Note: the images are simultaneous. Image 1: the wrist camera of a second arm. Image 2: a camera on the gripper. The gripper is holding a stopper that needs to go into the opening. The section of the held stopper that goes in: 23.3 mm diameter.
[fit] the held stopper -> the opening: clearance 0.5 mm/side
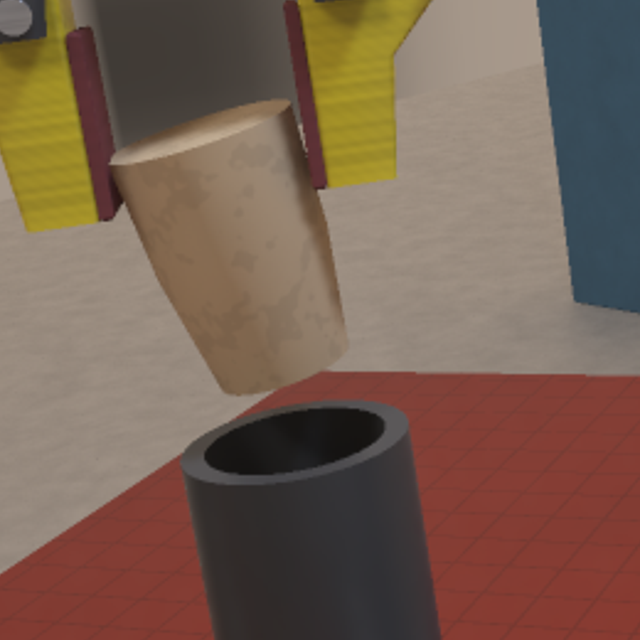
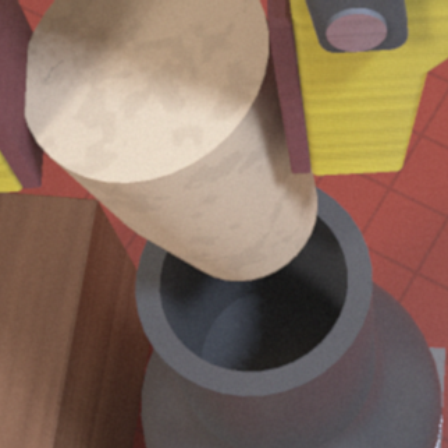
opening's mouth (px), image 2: (253, 281)
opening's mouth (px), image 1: (295, 439)
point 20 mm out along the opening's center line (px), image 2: (233, 215)

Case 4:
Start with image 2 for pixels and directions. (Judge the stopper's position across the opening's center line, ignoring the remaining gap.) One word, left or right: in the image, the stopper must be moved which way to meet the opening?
left

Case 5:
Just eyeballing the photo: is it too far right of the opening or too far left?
It's too far right.

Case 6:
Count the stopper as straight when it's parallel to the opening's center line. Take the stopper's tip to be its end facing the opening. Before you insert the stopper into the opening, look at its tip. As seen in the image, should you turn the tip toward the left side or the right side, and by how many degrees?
The left side, 9 degrees

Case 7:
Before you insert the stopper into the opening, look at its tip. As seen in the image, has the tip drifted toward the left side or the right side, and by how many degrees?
The right side, 9 degrees
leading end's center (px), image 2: (245, 211)
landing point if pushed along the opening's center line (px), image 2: (253, 239)
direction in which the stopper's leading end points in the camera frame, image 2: [0.23, 0.26, 0.94]
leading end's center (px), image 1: (285, 366)
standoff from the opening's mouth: 8.7 mm

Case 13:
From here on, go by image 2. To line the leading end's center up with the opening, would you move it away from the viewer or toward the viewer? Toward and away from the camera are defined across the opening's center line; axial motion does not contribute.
toward
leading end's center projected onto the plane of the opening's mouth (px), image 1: (295, 425)
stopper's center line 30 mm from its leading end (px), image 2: (157, 83)
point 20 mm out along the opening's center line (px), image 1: (271, 297)
